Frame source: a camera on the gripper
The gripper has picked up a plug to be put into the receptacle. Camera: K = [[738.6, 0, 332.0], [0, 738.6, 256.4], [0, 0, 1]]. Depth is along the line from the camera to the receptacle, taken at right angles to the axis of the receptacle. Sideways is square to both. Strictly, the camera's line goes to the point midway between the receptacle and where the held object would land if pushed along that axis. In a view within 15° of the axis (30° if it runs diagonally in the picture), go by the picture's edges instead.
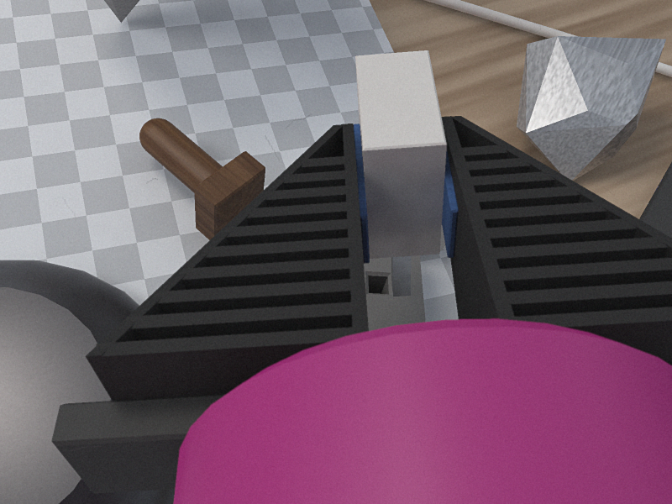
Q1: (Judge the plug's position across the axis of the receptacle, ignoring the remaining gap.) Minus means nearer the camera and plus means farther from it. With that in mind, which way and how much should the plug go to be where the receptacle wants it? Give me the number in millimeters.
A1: +8.3 mm
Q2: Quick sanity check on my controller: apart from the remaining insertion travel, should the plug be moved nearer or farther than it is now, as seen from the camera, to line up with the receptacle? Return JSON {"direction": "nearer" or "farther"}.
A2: {"direction": "farther"}
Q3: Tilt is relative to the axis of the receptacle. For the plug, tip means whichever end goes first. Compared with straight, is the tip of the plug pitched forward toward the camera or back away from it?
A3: The tip is pitched forward toward the camera.
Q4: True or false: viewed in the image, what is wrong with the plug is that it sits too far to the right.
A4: True
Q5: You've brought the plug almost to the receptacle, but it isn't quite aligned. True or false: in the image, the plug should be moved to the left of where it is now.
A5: True
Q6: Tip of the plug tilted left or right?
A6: Right
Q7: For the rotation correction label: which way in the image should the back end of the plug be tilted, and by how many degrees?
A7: Right, 13.9°
